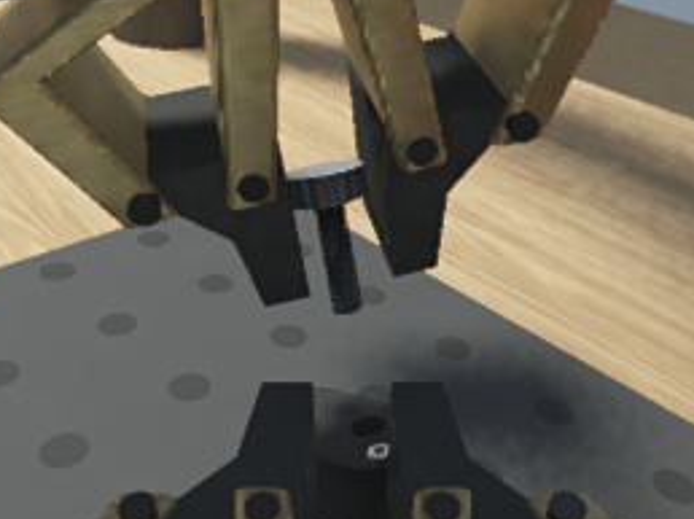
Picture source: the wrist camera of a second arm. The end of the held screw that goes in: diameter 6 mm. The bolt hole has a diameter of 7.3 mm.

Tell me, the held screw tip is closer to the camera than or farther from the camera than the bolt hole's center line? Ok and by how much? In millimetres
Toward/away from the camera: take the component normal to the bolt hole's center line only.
4.4 mm farther

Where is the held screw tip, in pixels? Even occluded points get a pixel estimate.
(348, 309)

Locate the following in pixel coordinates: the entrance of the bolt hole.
(367, 426)

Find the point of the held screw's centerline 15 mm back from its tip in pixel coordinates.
(333, 231)

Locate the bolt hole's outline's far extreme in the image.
(365, 416)

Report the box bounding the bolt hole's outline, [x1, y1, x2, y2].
[349, 416, 386, 436]

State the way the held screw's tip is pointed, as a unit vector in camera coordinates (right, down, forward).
[0.17, 0.92, 0.36]

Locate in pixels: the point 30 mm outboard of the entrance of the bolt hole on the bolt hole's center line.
(337, 279)

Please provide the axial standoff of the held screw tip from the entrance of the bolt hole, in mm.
22.4

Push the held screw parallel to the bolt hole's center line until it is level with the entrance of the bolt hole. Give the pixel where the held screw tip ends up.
(369, 414)

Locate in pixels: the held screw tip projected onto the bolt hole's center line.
(345, 318)
